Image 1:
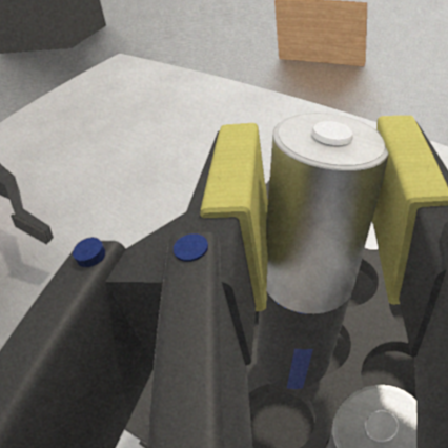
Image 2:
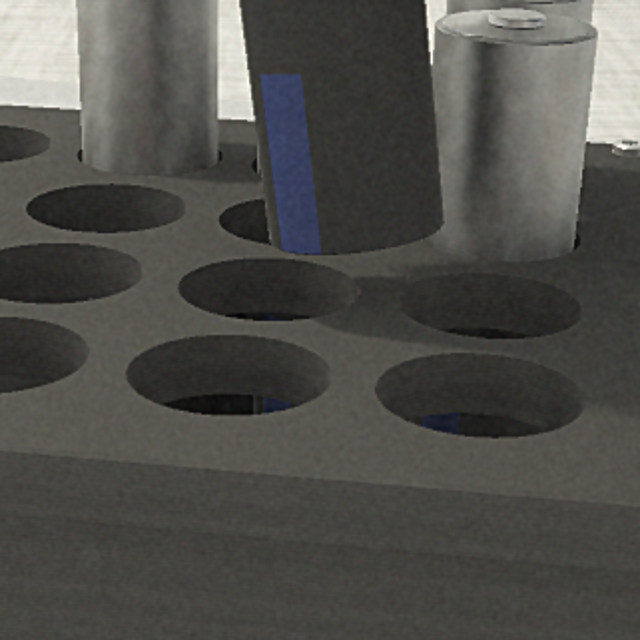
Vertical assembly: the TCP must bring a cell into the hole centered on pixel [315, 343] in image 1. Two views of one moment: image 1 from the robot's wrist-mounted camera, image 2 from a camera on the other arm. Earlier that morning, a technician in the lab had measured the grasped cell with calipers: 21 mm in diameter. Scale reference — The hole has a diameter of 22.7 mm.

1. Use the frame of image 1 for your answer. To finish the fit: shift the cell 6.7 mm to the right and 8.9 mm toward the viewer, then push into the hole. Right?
Not yet. That move goes the wrong way. Tilt the cell's top 7° to the left and 6° toward the viewer, pivoting on its bottom. Shift the cell 6.7 mm to the right and 8.9 mm away from the viewer. Then push it straight in.
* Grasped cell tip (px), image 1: (292, 357)
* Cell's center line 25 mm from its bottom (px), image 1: (303, 303)
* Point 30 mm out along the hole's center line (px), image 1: (316, 289)
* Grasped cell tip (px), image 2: (357, 233)
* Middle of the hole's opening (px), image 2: (268, 287)
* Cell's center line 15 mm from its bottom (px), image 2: (343, 106)
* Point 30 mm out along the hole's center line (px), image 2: (273, 39)
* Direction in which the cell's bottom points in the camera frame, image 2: [0.12, 0.90, 0.42]
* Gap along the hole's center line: 8.4 mm
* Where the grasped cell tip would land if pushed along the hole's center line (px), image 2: (354, 300)
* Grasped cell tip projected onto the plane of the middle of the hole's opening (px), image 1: (293, 369)
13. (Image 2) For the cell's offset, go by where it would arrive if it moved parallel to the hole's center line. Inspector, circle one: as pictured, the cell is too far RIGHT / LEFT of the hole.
Right
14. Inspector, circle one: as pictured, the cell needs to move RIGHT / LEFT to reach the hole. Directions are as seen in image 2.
Left
